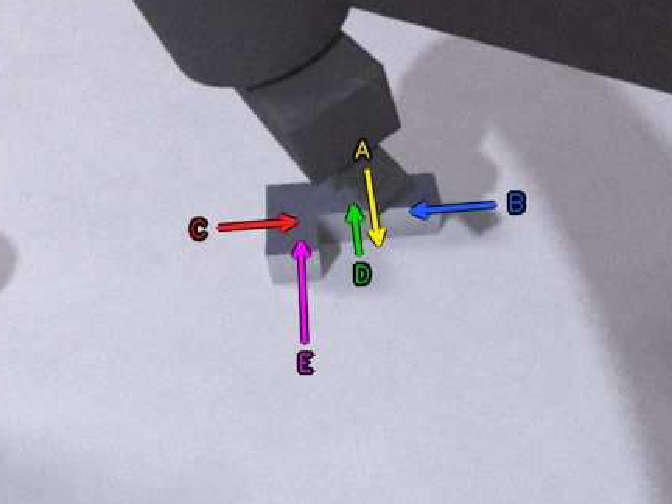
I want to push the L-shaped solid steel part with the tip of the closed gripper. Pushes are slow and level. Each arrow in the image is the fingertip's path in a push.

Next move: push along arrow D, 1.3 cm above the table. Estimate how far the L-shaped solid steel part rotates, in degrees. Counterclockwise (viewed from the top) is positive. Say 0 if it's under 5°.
15
